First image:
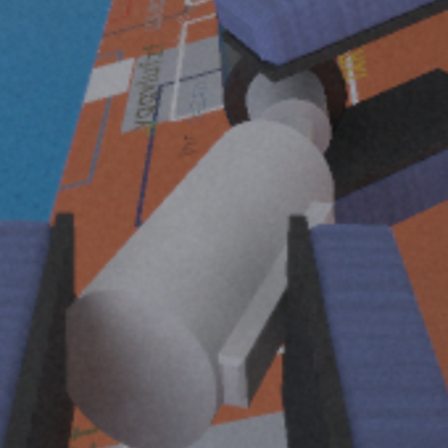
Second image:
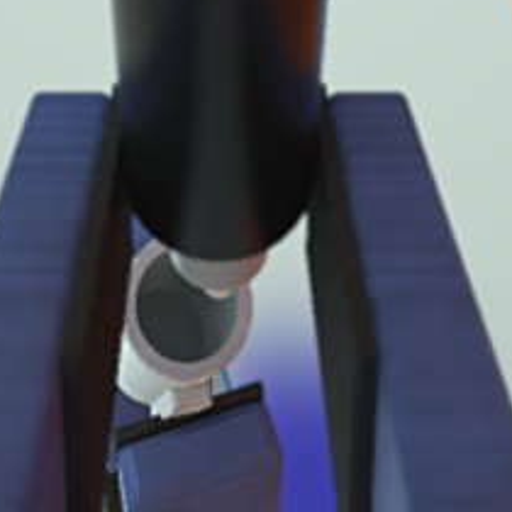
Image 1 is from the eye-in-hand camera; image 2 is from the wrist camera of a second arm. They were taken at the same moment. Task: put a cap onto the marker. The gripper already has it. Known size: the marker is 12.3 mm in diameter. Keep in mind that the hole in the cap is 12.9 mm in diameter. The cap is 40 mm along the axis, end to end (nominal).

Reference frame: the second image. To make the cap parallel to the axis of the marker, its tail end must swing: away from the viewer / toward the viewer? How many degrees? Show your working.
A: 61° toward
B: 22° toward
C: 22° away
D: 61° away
Leading end at [187, 302]
30 mm back along its center line: [164, 333]
If it were straight, that would be at [190, 423]
The difference has a component of 81.7 px away from the viewer
At about 7.32 px/mm, that's 81.7 / 7.32 = 11.2 mm
Its tail end leans asin(11.2 / 30) = 22° that way, so its leading end points toward the viewer
Final answer: B
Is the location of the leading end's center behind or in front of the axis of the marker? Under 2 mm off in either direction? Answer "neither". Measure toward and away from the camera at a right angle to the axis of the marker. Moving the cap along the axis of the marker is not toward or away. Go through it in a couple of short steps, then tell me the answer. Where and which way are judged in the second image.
The second image: leading end at [187, 302], marker at [219, 282]
The first image: leading end at [270, 180], marker at [298, 160]
Let g be the gap along the axis, d the offset away from the second image's camera, and s the offset to the right in the second image
s ≈ -3.9 mm
In the second image it looks 2.2 mm out along the axis: 0.51 g - 0.86 d - 0.03 s = 2.2
In the first image it looks -4.0 mm across the axis (right is positive): -1.0 d + 0.04 s = -4.0
Solving: g = 10.6 mm, d = 3.8 mm
Final answer: behind
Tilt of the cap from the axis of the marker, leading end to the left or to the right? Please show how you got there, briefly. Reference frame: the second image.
Leading end at [187, 302]
30 mm back along its center line: [164, 333]
If it were straight, that would be at [190, 423]
The difference has a component of 26.6 px to the left
At about 6.9 px/mm, that's 26.6 / 6.9 = 3.9 mm
Its tail end leans asin(3.9 / 30) = 7° that way, so its leading end points to the right
Final answer: right
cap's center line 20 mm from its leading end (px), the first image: [212, 261]
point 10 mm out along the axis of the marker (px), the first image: [306, 198]
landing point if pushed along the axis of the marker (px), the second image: [185, 252]
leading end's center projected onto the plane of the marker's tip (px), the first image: [264, 141]
